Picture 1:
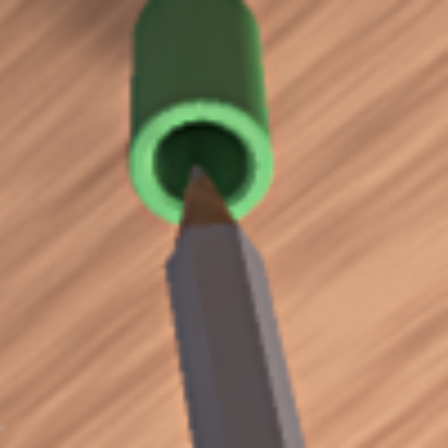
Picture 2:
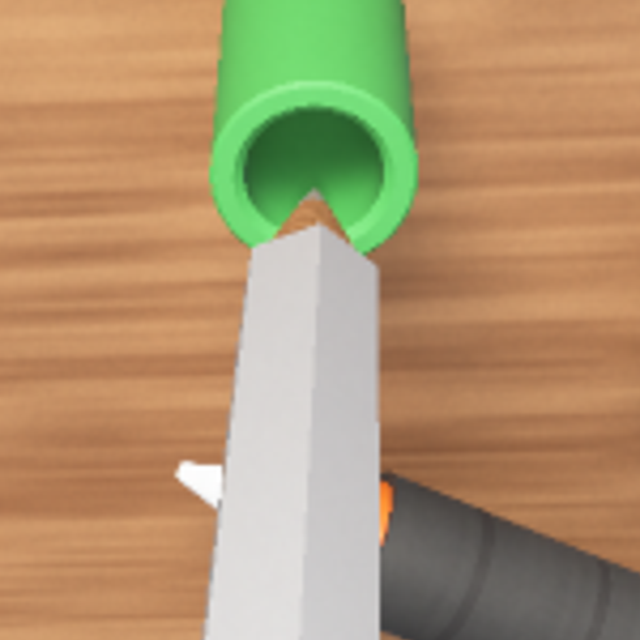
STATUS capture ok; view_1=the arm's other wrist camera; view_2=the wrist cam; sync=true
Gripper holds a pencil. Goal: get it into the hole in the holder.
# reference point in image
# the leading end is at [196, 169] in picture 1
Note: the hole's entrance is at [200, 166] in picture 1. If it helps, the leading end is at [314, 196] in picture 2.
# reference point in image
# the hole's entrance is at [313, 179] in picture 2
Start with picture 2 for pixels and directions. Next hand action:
Tilt the pencil's back end 6° to the far side, pivoting on its leading end. Move the pencil 0.8 mm to the near side. Then guide it straight in.
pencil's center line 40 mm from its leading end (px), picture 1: [237, 384]
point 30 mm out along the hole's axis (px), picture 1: [205, 306]
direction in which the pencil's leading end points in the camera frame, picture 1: [-0.15, -0.65, 0.74]
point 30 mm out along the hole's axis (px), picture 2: [314, 376]
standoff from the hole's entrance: 1.5 mm
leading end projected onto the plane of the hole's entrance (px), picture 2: [314, 187]
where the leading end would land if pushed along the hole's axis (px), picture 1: [196, 162]
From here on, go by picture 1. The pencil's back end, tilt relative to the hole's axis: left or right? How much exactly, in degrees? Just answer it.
right, 5°
